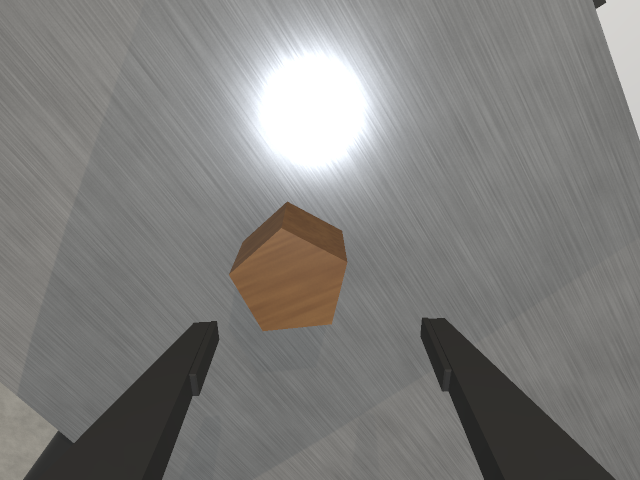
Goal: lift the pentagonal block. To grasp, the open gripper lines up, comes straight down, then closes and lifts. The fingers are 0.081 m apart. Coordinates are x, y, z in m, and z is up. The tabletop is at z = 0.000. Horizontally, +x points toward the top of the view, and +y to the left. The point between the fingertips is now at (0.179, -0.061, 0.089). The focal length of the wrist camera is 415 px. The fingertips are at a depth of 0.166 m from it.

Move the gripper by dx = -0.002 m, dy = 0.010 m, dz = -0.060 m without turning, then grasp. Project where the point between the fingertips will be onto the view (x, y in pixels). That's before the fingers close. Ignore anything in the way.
(299, 267)

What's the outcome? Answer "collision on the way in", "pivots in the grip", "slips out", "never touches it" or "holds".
holds
